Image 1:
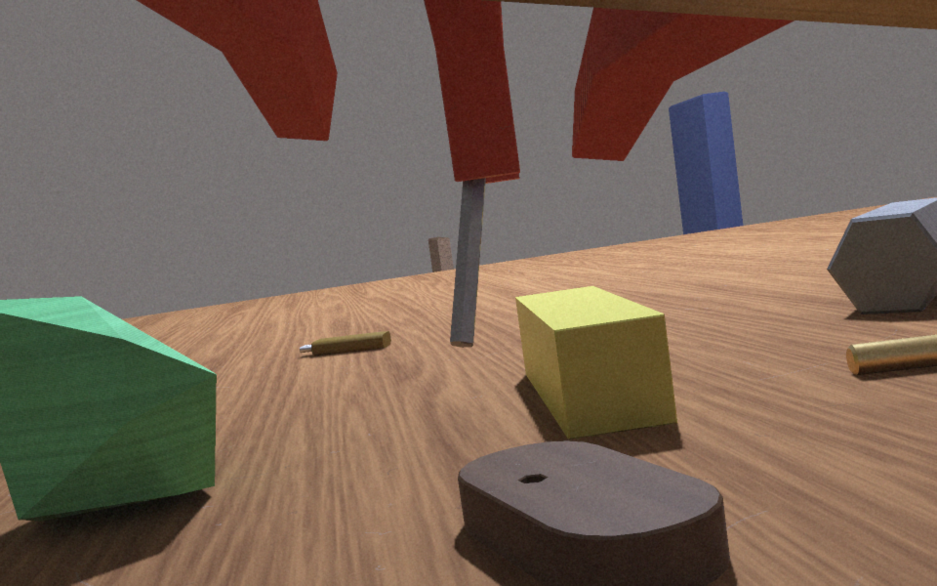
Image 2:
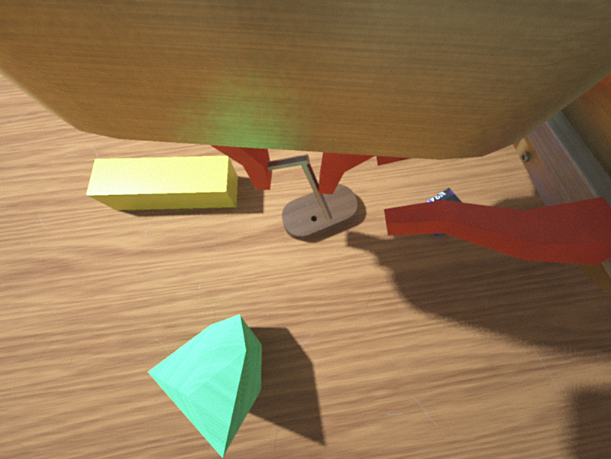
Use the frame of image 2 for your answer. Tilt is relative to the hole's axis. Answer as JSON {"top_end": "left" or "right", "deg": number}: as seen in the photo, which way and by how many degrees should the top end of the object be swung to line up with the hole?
{"top_end": "right", "deg": 22}
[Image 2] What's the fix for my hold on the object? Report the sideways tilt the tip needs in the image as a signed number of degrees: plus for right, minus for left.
-22°
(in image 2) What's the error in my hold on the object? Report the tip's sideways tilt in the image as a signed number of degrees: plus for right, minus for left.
22°
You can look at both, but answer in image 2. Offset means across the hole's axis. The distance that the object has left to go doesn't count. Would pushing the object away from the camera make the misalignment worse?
No
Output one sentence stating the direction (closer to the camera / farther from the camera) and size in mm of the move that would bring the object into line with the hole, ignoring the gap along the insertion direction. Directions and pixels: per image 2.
Move it 6 mm farther from the camera.
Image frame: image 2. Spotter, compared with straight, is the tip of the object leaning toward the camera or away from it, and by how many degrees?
Toward the camera, 7°
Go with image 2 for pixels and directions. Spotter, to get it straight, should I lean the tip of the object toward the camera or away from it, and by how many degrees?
Away from the camera, 7°
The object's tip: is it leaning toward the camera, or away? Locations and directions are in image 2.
toward
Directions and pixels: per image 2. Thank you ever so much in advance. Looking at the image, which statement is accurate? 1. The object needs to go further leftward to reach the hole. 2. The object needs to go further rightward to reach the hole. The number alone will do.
1
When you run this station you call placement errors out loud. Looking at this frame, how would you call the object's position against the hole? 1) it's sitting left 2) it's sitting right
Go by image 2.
2
